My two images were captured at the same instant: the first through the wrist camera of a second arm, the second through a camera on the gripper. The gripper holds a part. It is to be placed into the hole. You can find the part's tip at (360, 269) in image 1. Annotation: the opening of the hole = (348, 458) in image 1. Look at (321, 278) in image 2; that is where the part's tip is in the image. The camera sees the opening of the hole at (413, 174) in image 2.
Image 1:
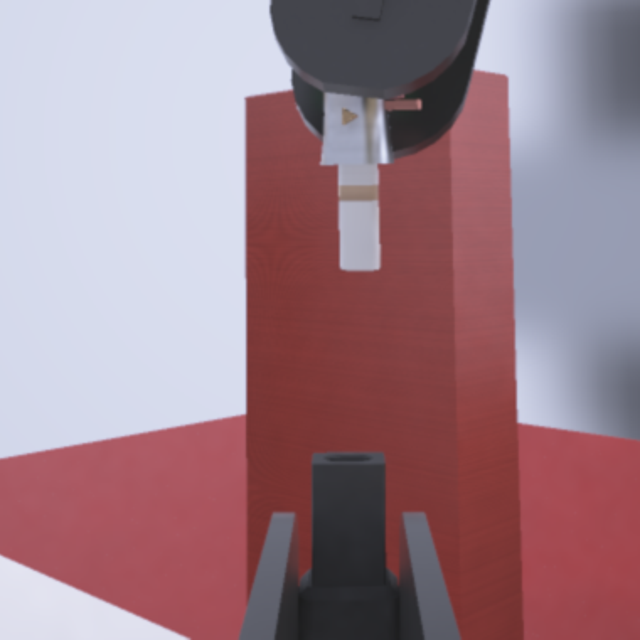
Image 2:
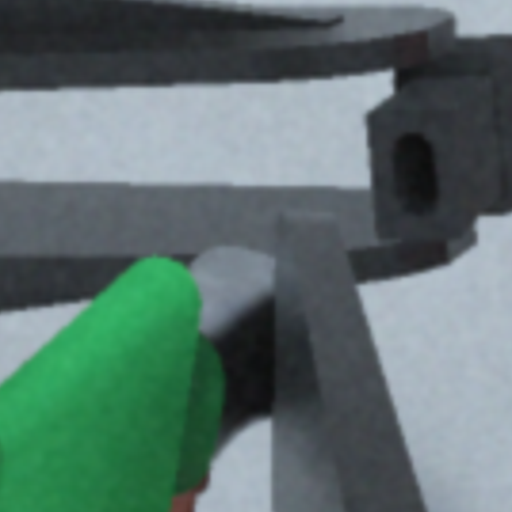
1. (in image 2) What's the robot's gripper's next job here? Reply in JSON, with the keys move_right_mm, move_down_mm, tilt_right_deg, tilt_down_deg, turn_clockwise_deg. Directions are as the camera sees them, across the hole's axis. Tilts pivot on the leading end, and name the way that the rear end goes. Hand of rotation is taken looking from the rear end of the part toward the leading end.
{"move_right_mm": 0.5, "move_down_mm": -1.5, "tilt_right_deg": 4, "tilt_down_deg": 1, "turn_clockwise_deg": -15}

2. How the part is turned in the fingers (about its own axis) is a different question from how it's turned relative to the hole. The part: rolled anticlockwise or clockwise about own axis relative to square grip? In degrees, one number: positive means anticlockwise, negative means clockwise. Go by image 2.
-9

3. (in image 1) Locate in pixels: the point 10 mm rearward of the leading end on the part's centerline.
(358, 182)

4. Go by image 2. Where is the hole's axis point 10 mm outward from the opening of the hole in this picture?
(377, 207)

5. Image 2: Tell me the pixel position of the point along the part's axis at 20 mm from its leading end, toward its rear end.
(186, 371)

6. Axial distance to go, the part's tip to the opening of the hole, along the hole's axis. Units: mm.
21.5 mm

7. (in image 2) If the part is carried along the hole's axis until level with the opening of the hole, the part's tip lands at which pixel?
(406, 198)

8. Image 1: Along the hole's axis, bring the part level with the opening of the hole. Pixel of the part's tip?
(361, 459)

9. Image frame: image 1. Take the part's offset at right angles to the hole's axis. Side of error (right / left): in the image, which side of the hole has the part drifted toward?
Right

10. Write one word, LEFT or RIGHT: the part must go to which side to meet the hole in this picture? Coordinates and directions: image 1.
LEFT
